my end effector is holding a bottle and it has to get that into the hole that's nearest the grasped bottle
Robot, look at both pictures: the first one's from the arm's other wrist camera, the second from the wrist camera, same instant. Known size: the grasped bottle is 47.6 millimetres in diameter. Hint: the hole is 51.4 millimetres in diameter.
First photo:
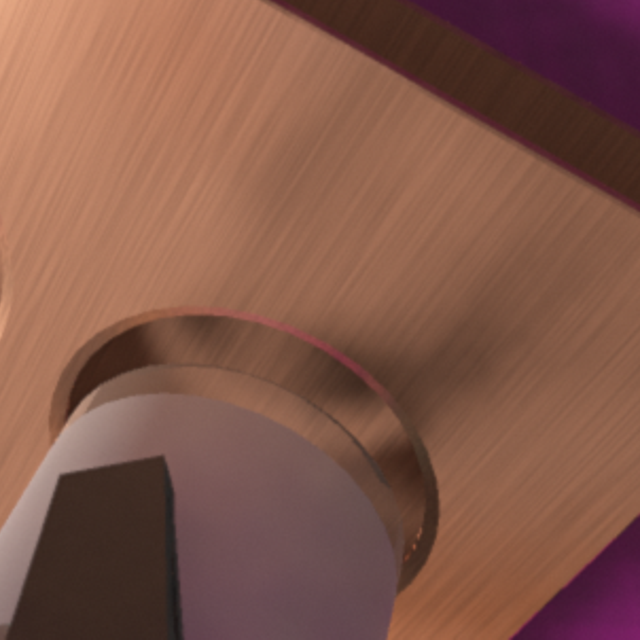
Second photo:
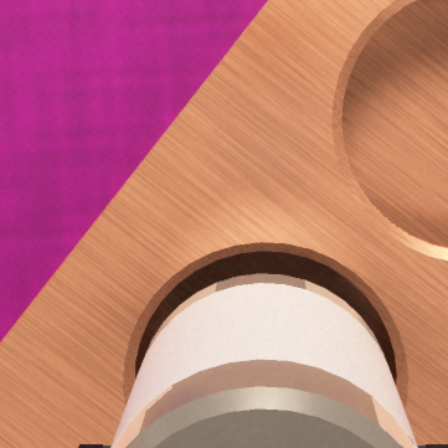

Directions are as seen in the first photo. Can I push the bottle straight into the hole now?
Yes. It's lined up and straight, so push it straight in.
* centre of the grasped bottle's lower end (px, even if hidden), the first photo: [227, 500]
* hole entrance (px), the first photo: [234, 476]
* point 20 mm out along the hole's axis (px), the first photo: [190, 586]
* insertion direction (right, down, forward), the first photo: [0.32, -0.43, 0.84]
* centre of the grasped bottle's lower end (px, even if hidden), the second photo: [264, 394]
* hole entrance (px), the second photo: [265, 382]
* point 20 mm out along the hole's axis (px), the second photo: [265, 430]
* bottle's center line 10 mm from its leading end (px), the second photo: [264, 417]
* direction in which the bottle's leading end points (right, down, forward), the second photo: [0.00, -0.07, 1.00]
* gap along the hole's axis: 4.5 mm
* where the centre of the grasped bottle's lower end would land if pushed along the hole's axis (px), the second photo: [264, 384]
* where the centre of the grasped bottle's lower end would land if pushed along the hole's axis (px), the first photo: [237, 477]
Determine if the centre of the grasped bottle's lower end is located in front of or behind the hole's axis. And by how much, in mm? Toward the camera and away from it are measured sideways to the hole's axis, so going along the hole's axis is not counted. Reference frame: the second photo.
0.3 mm behind
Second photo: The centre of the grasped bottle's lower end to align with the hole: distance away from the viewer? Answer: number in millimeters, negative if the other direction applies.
-0.3
